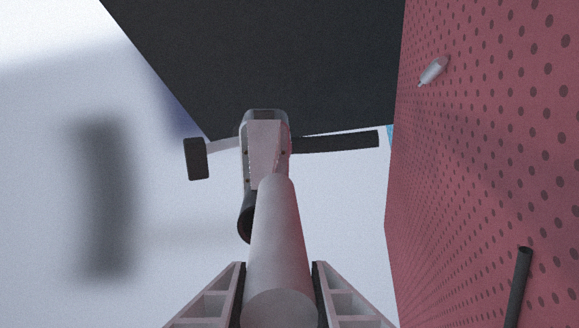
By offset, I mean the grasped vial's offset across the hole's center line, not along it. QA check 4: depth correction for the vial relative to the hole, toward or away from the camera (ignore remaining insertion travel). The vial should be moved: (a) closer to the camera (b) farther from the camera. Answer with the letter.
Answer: b

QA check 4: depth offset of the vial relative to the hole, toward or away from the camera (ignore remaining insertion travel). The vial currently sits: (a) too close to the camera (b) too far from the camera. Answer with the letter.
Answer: a

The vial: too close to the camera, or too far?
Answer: Too close

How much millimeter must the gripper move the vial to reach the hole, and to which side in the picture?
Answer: 9.2 mm to the left

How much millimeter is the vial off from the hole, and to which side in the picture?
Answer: 9.2 mm to the right
